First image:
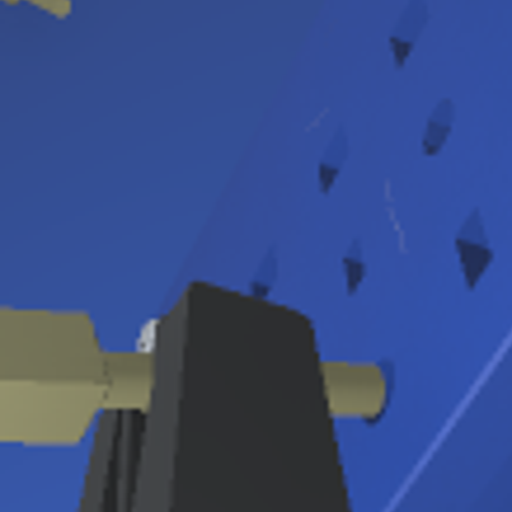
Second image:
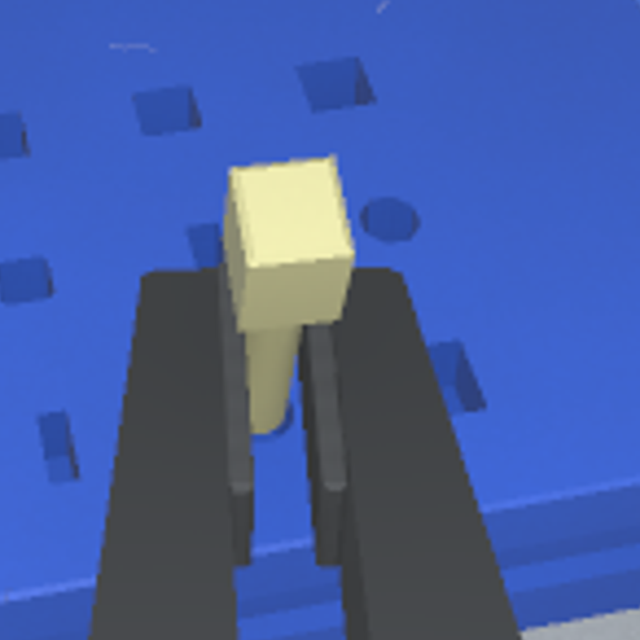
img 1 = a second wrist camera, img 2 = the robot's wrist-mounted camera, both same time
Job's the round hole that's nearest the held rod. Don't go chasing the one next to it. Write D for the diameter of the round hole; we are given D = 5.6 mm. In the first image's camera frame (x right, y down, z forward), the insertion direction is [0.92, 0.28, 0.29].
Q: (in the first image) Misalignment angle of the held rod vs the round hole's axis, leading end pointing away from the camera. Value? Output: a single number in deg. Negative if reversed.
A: 12
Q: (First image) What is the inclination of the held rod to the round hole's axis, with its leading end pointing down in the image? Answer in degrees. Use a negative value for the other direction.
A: -12
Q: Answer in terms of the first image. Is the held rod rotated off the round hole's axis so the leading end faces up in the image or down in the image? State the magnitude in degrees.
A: up, 12 deg
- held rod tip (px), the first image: [369, 390]
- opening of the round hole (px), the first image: [378, 391]
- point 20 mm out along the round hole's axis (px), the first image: [144, 322]
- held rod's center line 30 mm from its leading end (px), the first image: [18, 376]
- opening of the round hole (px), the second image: [257, 411]
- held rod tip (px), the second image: [258, 406]
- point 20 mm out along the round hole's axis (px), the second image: [264, 239]
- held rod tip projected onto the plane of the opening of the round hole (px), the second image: [257, 412]
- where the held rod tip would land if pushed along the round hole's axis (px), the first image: [378, 392]
